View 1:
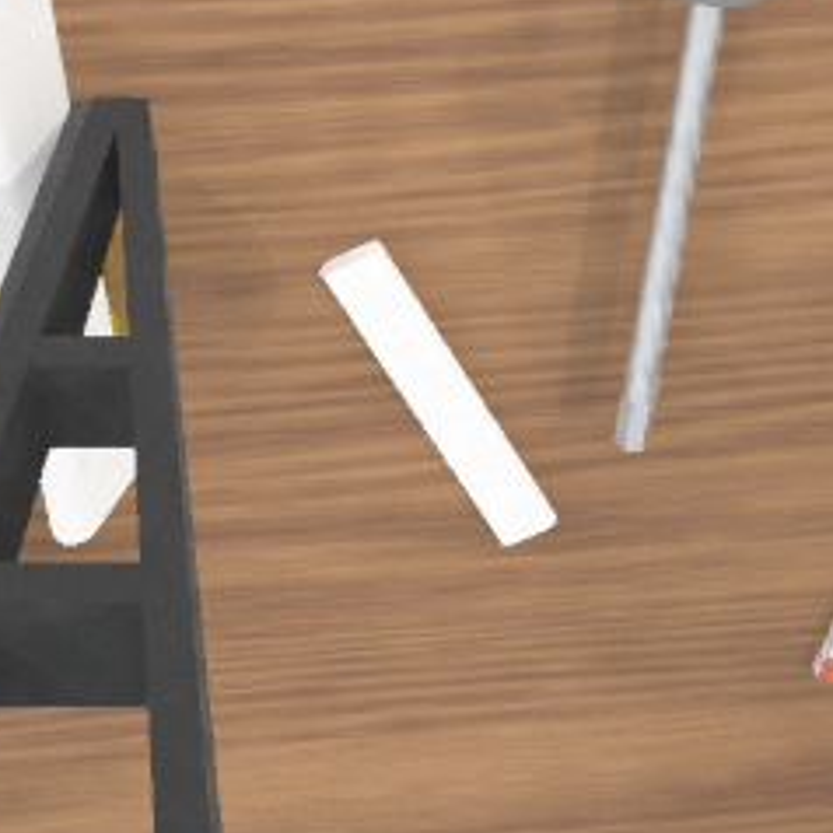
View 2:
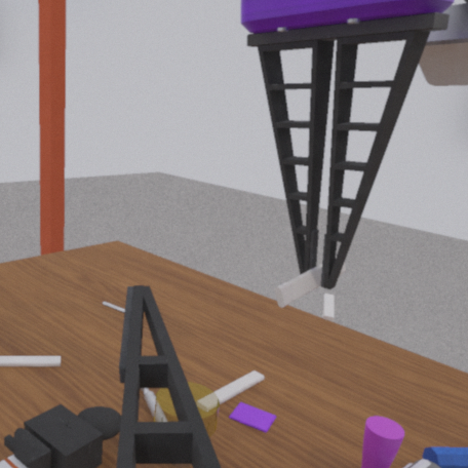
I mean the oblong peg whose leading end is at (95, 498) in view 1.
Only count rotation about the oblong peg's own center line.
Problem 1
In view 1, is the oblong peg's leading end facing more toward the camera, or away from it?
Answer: away
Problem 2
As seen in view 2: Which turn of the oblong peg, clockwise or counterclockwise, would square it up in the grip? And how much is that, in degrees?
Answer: clockwise, 19 degrees
